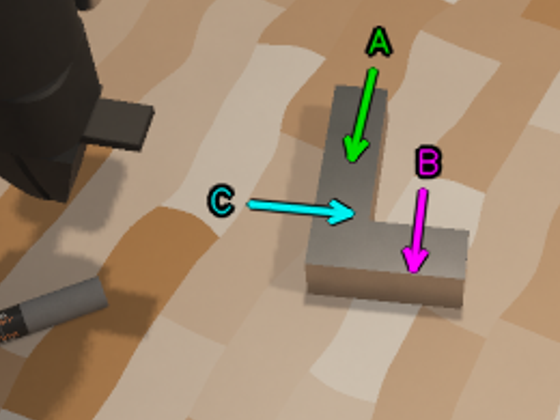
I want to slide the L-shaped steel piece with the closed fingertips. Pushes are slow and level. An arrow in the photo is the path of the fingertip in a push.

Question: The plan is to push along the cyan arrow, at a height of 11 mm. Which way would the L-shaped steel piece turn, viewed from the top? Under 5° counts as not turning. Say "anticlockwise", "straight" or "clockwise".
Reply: straight

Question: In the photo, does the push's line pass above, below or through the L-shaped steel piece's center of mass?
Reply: Through it

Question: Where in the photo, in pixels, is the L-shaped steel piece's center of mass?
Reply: [369, 212]

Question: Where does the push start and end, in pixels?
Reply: From [251, 204] to [349, 213]
